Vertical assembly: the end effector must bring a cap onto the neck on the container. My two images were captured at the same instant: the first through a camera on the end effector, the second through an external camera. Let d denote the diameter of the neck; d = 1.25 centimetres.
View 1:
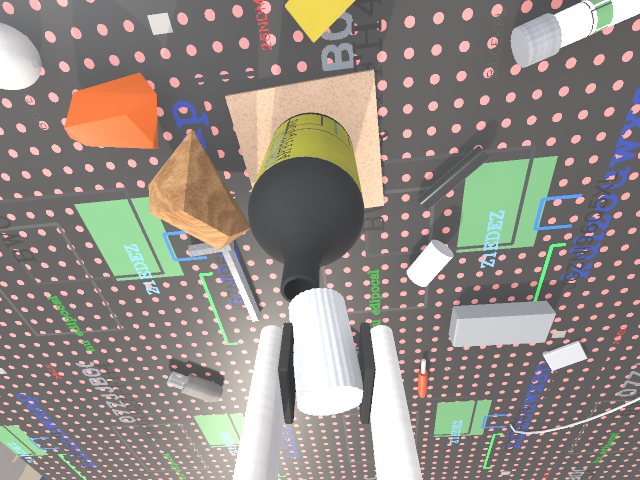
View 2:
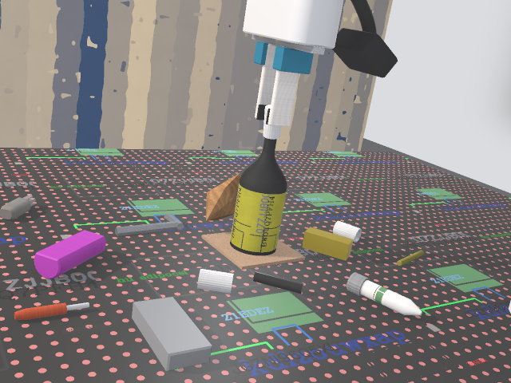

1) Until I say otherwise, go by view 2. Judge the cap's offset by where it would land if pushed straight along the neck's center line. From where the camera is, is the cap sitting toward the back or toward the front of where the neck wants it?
front
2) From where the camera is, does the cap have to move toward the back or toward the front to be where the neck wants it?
back
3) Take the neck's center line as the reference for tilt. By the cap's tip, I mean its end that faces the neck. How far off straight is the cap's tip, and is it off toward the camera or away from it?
12°, away from the camera
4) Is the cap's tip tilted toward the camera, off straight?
No.
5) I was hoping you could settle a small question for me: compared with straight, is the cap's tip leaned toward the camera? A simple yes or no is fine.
No
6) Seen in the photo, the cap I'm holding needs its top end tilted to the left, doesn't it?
No
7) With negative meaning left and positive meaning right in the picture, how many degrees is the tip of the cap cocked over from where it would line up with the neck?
4°
